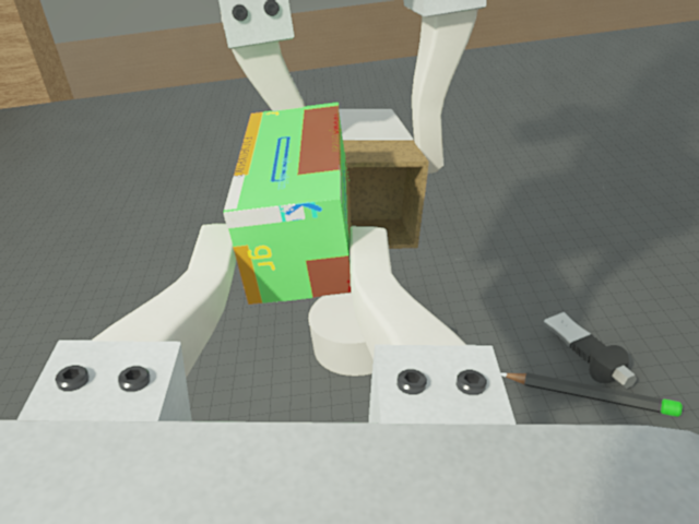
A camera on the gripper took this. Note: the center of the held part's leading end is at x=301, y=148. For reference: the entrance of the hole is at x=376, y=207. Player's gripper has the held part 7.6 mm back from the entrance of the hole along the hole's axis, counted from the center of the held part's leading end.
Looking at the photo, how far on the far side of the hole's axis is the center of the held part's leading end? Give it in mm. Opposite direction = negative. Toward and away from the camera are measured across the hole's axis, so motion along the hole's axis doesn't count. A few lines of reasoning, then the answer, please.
Leading end at x=301, y=148, hole at x=376, y=207
Gap along the axis ≈ 7.6 mm
Pushed straight in, it lands at x=298, y=138
Its miss has a component of 92.7 px to the near side
Scale that way ≈ 3.19 px/mm
Offset = 92.7 / 3.19 = 29.1 mm
So: -29.1

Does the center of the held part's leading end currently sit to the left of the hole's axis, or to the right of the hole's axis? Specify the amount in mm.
13.5 mm left

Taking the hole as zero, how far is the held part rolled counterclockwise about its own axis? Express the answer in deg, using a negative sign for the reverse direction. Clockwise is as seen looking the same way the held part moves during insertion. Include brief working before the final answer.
Across its leading end, its midline runs from x=260, y=153 to x=343, y=143
Matched to the hole, that would run from x=259, y=146 to x=343, y=150
So it's rolled about 11° counterclockwise
So: 11

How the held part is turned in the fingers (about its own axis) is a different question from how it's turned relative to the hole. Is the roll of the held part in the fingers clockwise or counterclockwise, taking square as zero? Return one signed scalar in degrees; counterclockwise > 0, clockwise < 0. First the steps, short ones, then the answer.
Across its leading end, its midline runs from x=260, y=153 to x=343, y=143
Square in the fingers, that would run from x=259, y=147 to x=344, y=149
So it's rolled about 9° counterclockwise
So: 9

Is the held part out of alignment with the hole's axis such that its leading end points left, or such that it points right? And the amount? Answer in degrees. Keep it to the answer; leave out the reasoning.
9° right

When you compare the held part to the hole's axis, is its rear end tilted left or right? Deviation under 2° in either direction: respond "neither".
Left

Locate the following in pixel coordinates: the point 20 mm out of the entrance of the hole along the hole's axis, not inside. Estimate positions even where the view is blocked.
x=391, y=239

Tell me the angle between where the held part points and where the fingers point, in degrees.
0

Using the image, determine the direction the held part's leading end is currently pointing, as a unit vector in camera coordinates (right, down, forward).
[-0.02, -0.56, 0.83]

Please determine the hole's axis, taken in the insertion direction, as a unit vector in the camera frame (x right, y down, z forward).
[-0.17, -0.51, 0.84]

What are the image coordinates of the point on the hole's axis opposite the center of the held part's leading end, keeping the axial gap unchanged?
x=381, y=219
